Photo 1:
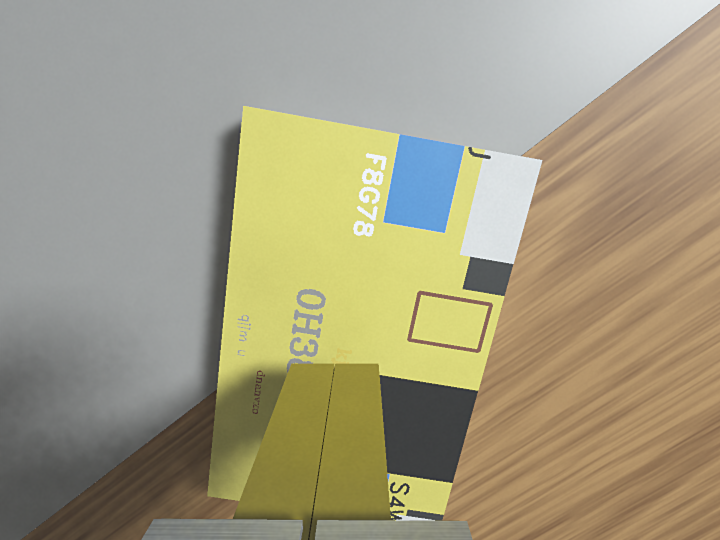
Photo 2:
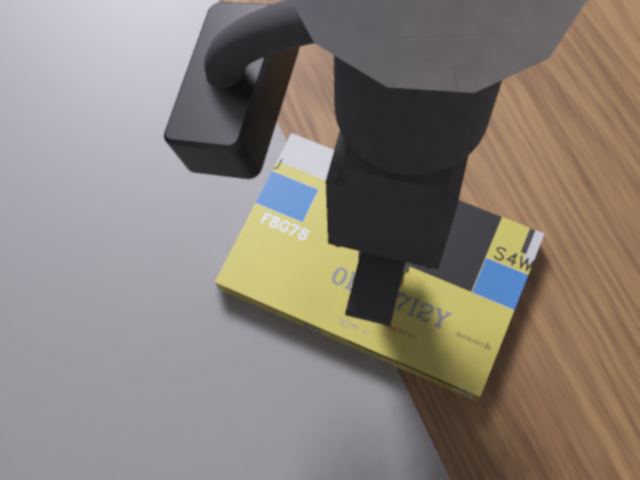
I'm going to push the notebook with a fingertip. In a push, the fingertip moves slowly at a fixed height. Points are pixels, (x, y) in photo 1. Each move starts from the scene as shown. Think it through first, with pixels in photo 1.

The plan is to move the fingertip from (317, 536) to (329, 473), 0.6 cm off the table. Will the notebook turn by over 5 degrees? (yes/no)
Center of mass: (355, 340)
Looking along the push, its line passes 0.1 cm left of the center of mass.
That leaves almost no lever to turn it.
Answer: no

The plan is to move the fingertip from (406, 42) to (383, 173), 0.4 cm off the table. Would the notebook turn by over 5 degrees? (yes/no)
Center of mass: (355, 340)
Looking along the push, its line passes 0.1 cm right of the center of mass.
That leaves almost no lever to turn it.
Answer: no
